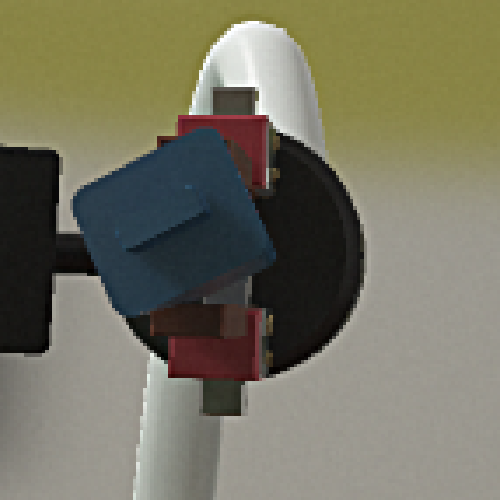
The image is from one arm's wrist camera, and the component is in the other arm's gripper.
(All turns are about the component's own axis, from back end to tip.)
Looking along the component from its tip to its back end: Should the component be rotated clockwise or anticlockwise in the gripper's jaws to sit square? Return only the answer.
clockwise

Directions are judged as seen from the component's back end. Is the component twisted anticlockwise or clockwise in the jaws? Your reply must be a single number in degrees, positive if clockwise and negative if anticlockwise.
27

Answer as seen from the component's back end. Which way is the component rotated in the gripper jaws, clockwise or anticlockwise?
clockwise

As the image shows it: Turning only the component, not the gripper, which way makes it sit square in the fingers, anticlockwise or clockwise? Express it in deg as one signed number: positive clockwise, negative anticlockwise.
27
